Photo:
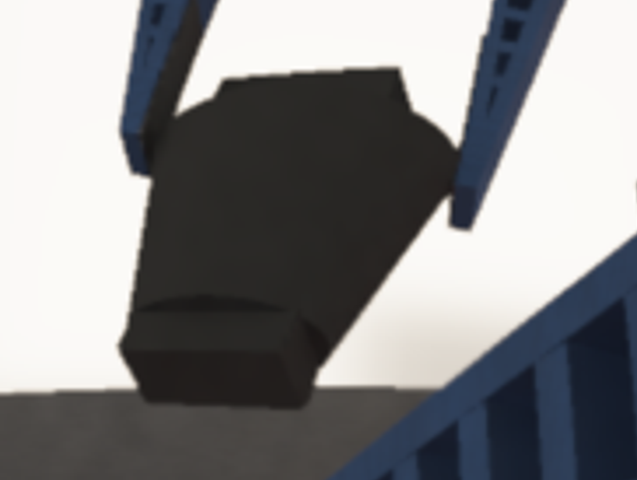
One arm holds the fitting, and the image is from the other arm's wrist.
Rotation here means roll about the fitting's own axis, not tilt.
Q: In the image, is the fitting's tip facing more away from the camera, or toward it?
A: Toward

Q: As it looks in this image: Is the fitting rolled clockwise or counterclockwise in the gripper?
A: Counterclockwise

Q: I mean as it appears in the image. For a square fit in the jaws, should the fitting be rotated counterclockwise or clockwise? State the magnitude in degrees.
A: Clockwise, 17°
